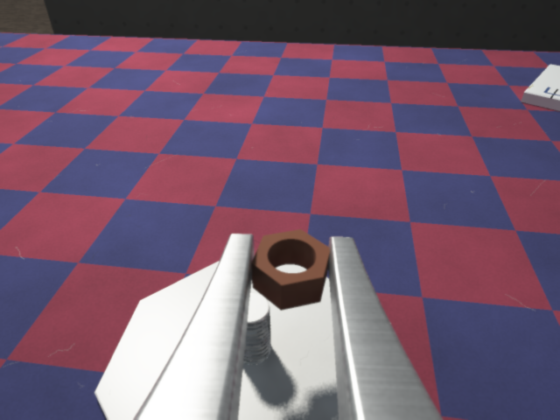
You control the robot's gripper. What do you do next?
Shift the gripped nut 10.0 mm left and 0.8 mm away from the camera. Then push it straight on.
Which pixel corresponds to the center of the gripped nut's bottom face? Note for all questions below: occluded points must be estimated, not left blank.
[290, 281]
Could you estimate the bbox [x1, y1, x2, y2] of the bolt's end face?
[231, 292, 269, 322]
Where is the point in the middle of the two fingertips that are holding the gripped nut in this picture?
[291, 245]
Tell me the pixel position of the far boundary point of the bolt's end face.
[250, 292]
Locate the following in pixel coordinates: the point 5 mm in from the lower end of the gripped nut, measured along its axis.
[291, 266]
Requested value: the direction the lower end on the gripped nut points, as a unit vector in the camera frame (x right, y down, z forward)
[-0.02, 0.78, 0.62]
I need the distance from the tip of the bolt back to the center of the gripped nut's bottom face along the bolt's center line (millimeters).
9.5
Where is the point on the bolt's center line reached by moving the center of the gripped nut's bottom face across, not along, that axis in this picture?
[248, 280]
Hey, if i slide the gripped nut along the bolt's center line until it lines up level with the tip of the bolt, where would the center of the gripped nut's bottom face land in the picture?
[290, 307]
